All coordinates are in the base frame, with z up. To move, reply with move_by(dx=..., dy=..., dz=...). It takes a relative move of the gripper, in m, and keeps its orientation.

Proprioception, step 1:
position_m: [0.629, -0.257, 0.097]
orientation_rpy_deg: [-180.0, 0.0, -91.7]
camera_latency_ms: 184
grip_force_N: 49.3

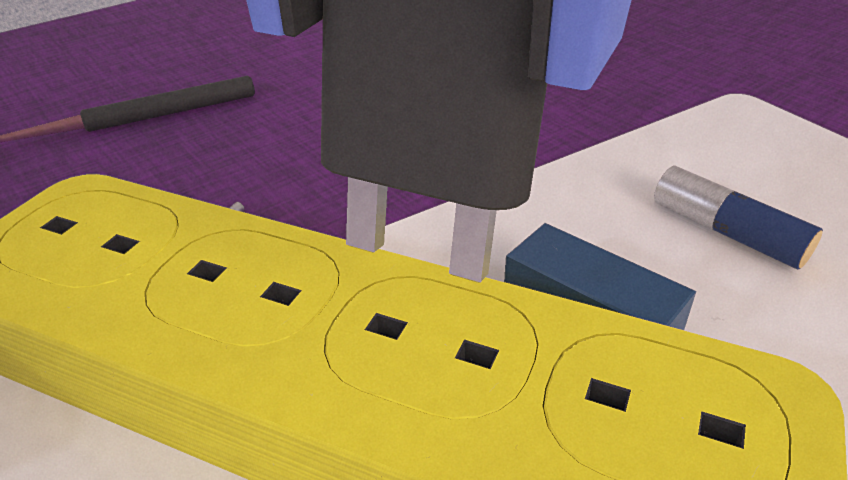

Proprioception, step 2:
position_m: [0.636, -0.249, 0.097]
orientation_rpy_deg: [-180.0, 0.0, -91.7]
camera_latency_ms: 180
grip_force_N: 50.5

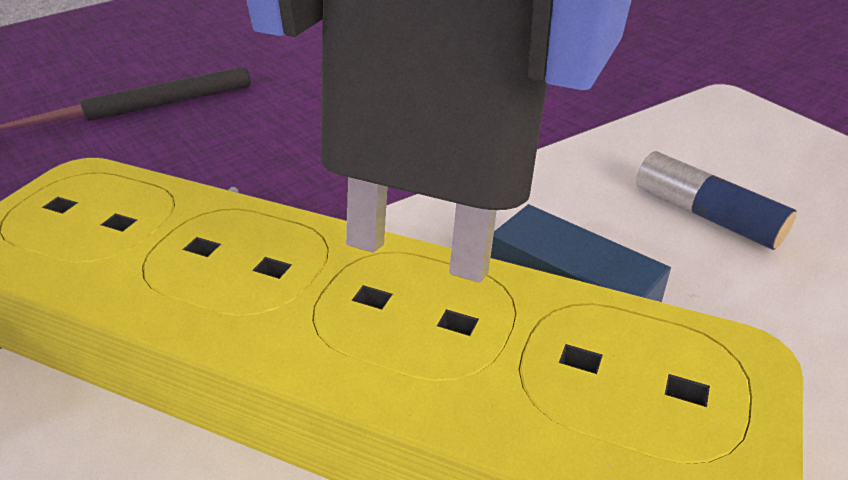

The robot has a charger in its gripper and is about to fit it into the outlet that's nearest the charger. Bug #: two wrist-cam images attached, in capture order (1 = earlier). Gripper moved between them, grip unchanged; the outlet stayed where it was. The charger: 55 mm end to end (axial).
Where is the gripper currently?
[0.636, -0.249, 0.097]

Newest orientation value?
[-180.0, 0.0, -91.7]
